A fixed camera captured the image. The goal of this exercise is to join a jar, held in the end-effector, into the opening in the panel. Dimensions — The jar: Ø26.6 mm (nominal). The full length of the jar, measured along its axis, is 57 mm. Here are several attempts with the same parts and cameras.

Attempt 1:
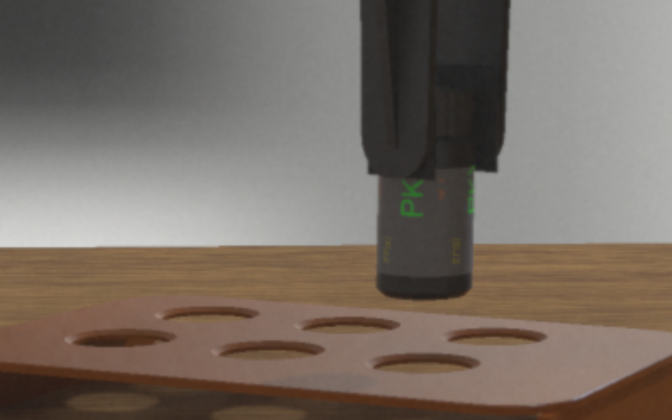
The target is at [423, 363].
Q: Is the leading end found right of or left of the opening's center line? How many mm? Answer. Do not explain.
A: 0 mm

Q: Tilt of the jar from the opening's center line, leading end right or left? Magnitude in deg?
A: 0°

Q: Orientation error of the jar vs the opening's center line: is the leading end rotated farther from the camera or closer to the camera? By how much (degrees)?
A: 0°

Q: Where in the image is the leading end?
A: [424, 294]

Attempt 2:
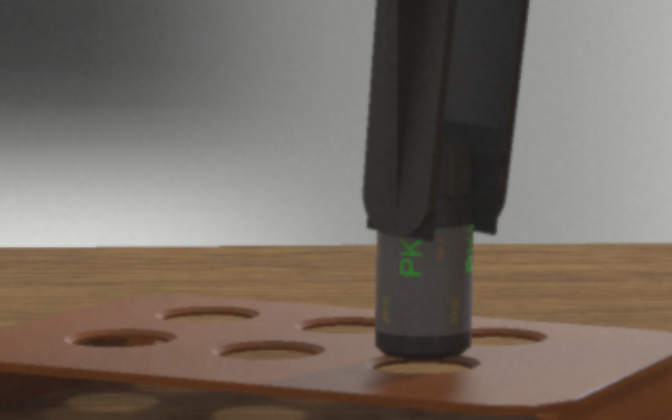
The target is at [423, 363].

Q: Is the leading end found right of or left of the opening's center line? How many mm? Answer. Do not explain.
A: 0 mm

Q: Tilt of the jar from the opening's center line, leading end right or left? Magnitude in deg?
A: 0°

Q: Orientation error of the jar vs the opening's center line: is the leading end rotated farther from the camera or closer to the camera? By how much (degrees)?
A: 0°

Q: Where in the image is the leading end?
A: [423, 352]

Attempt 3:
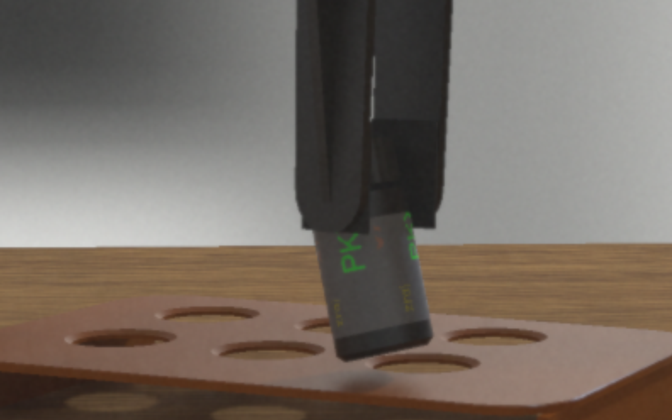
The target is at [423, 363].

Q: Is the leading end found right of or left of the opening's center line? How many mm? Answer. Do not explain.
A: 10 mm left

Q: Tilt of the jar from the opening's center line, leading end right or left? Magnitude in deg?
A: 12° right

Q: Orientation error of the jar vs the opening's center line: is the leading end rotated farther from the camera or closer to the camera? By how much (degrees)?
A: 10° closer

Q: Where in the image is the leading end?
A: [386, 353]

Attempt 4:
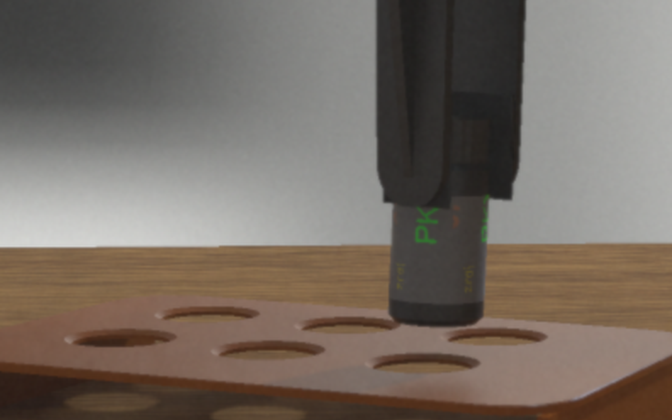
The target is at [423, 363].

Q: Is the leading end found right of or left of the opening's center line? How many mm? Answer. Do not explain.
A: 3 mm right

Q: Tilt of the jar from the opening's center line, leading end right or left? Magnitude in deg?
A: 2° left

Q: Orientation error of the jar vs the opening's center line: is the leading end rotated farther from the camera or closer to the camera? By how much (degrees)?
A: 2° closer

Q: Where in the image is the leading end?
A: [435, 322]

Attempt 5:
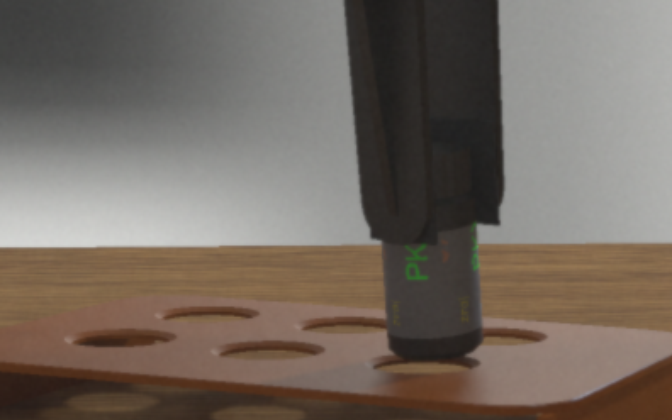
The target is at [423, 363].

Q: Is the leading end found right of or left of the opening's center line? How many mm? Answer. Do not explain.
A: 4 mm right

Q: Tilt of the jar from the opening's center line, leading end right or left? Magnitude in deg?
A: 4° right

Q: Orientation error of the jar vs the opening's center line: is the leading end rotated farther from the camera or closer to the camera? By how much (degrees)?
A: 4° farther

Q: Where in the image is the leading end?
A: [436, 350]
